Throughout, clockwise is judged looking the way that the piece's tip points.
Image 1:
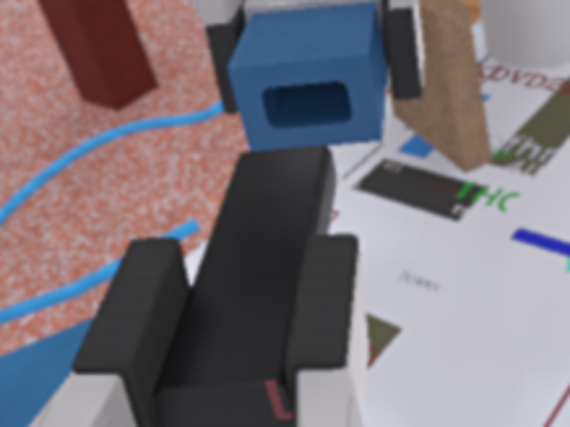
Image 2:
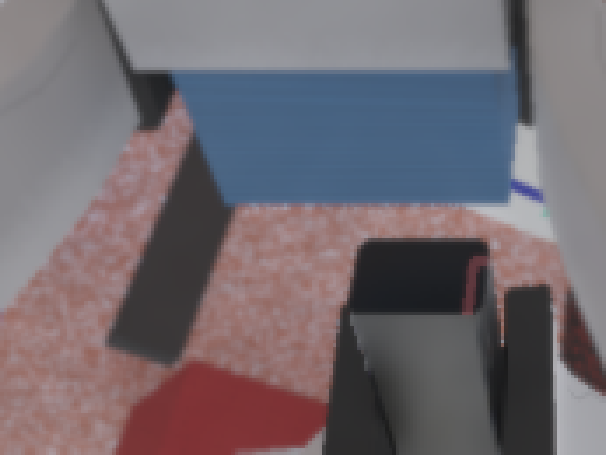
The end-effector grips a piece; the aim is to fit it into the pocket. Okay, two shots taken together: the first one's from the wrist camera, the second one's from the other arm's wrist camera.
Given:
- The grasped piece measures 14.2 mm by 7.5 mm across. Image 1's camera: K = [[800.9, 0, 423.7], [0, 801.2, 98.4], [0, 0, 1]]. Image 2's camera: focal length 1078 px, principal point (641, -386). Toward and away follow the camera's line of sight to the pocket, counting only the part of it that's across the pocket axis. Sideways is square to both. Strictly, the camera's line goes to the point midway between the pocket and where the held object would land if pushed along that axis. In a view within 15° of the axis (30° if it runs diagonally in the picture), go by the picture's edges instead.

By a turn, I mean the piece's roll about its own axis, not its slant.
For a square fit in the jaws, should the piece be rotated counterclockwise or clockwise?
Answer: clockwise

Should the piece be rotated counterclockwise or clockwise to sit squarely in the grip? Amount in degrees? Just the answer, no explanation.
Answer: 5° clockwise
